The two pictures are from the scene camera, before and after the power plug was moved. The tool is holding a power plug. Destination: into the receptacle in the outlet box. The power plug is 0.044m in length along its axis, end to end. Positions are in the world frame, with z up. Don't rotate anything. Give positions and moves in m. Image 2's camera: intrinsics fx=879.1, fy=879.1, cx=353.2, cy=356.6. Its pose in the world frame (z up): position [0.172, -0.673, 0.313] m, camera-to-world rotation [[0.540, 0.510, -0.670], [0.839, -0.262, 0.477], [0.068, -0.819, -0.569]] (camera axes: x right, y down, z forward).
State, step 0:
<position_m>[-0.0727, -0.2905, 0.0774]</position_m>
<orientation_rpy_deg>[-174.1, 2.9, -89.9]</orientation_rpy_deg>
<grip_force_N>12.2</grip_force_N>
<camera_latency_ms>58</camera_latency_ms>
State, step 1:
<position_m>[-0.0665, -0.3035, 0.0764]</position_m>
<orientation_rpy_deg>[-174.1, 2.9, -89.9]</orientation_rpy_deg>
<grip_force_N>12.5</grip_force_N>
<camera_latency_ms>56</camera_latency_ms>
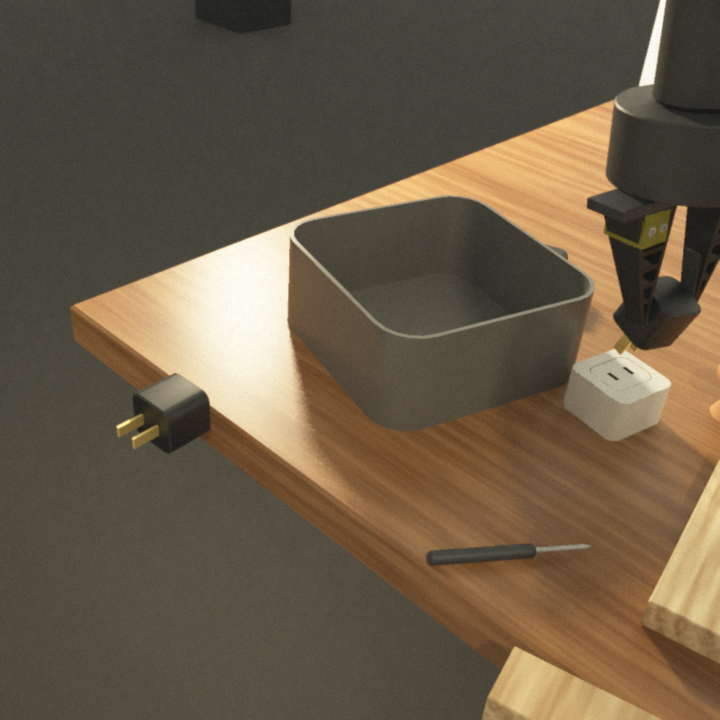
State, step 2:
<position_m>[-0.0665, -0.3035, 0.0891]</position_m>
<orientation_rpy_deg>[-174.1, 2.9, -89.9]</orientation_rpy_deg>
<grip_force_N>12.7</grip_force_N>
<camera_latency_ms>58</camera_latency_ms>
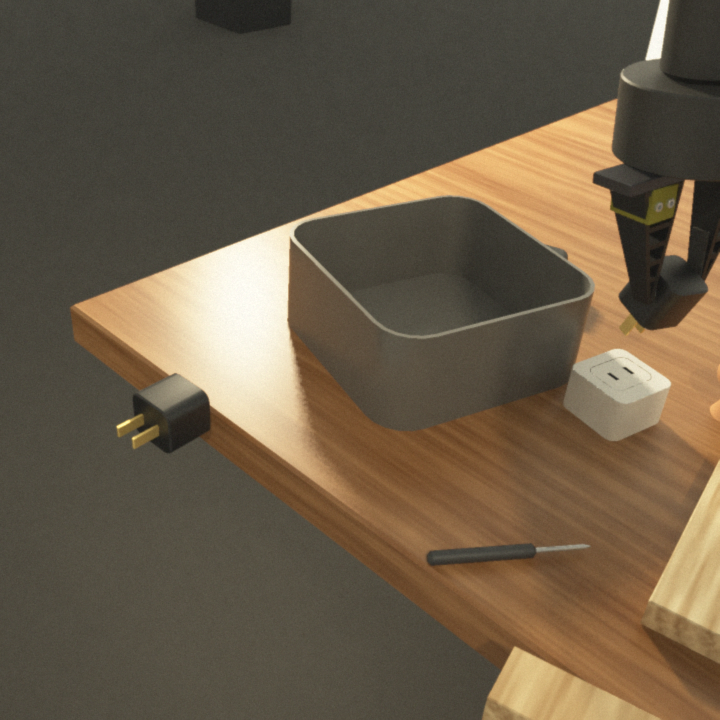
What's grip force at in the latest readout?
12.7 N
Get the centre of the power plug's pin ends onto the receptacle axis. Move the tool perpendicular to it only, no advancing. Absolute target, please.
[-0.0676, -0.2988, 0.0891]
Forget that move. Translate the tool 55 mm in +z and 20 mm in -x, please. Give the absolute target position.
[-0.0865, -0.3035, 0.1441]
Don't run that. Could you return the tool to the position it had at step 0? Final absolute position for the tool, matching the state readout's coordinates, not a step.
[-0.0727, -0.2905, 0.0774]
